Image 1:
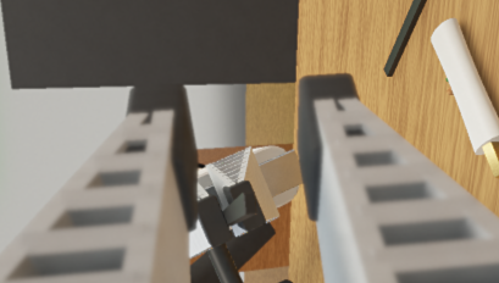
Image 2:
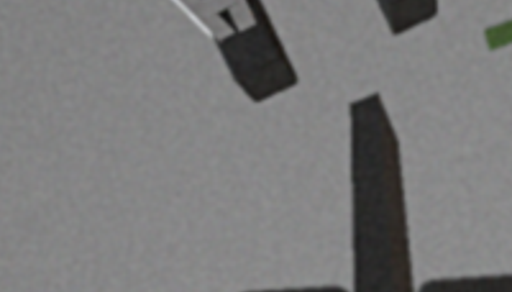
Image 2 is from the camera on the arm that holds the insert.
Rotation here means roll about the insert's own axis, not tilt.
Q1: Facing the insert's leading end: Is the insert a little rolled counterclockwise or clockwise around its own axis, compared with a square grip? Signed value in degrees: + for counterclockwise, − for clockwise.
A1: -18.9
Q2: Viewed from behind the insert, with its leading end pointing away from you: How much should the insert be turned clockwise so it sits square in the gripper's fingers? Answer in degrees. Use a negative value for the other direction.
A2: 18.9
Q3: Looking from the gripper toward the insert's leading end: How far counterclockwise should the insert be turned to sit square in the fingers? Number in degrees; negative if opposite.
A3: -18.9
